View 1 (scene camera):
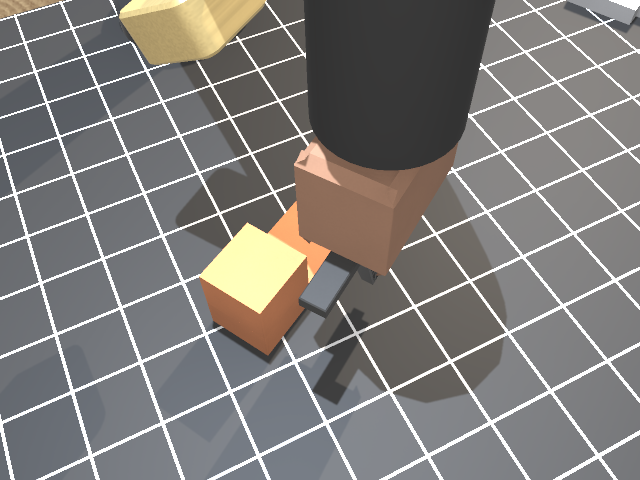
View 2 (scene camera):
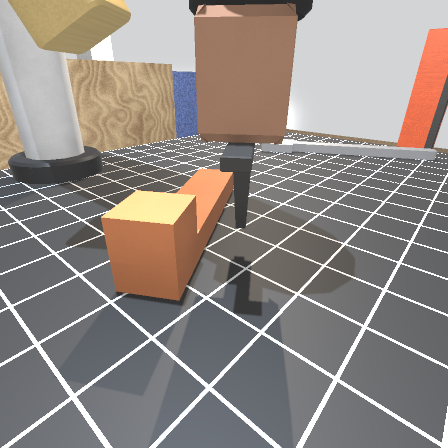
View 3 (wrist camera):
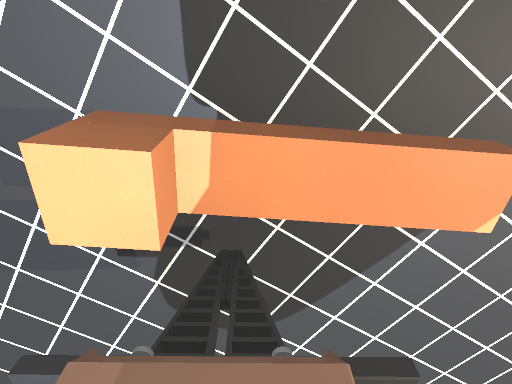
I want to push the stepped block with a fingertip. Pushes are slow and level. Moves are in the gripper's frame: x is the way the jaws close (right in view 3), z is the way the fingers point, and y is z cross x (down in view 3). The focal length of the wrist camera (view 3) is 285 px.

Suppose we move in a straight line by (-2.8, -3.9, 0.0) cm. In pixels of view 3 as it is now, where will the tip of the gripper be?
(152, 171)

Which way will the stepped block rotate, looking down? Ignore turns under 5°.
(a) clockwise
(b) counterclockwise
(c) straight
a
